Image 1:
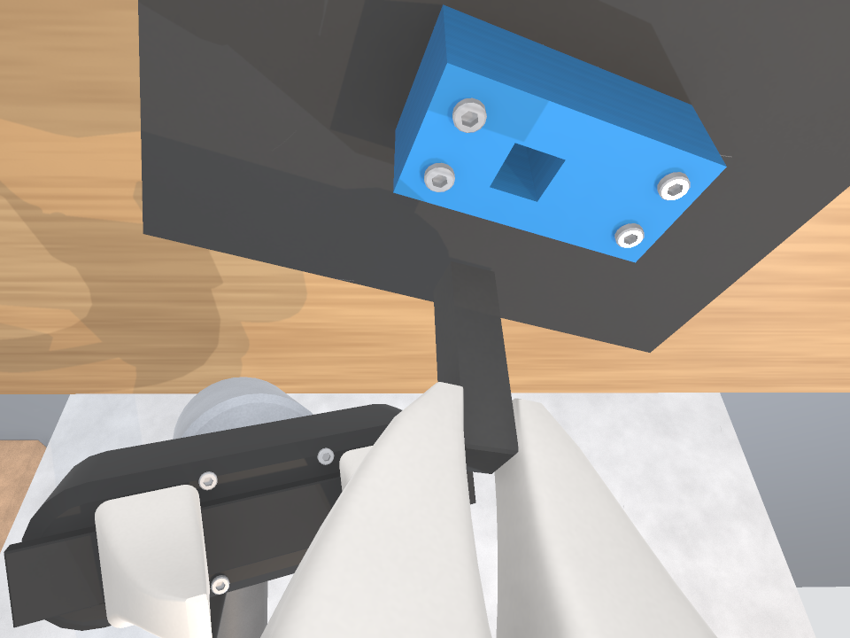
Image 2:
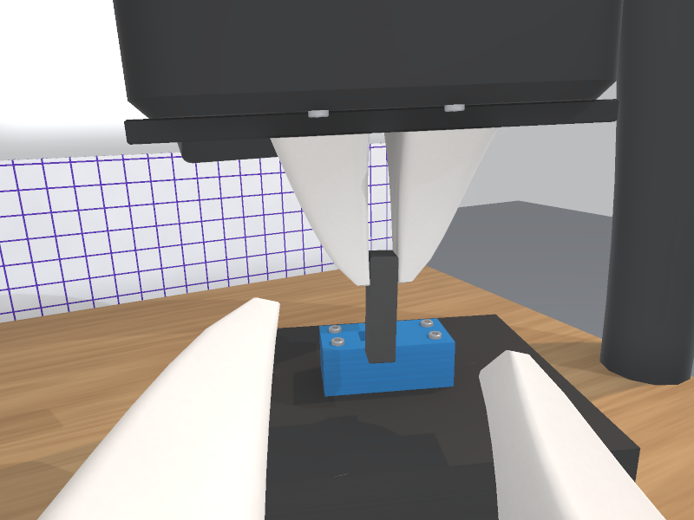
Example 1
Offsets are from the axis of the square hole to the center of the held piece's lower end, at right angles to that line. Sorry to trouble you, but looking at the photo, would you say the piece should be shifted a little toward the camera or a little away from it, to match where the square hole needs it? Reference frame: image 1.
toward
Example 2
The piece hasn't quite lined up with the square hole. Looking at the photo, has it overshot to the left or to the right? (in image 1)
It has overshot to the left.
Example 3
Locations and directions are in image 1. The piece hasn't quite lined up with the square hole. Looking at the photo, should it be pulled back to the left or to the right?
It should be pulled back to the right.
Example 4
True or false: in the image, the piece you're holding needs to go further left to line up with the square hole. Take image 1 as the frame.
False
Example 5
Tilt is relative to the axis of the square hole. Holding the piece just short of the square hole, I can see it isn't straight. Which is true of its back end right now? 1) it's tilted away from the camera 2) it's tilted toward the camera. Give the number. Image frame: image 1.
1
